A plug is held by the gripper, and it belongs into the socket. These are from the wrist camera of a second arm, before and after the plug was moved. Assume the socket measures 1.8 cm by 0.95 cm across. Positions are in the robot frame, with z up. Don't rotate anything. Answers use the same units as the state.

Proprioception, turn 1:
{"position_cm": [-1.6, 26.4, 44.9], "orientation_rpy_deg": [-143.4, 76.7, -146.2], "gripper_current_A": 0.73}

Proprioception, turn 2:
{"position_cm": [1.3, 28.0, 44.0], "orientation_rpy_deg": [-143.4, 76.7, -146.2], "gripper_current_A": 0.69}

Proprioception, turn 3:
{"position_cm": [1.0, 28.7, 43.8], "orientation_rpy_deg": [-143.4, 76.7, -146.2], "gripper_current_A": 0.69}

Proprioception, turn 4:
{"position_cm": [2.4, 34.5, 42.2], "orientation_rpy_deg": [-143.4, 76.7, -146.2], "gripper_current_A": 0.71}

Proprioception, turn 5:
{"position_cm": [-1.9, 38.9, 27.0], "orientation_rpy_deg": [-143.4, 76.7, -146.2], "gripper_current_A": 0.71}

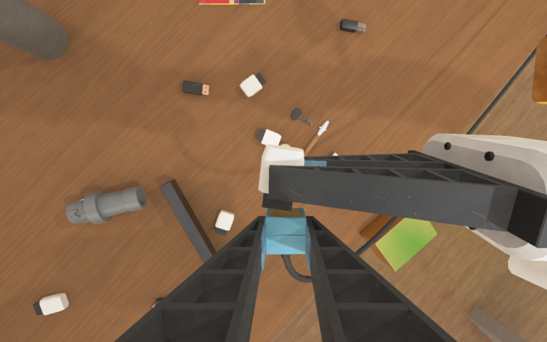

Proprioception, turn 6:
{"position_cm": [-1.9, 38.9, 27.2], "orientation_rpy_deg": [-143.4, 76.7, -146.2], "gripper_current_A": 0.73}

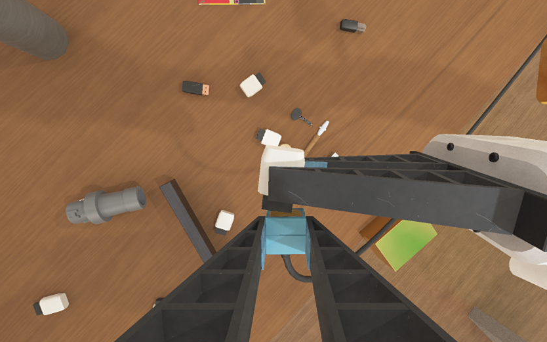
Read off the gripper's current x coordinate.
-1.9
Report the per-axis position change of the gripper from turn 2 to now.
[-3.2, 10.9, -16.8]
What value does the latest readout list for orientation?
[-143.4, 76.7, -146.2]
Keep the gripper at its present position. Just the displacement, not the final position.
[0.0, 0.0, 0.0]
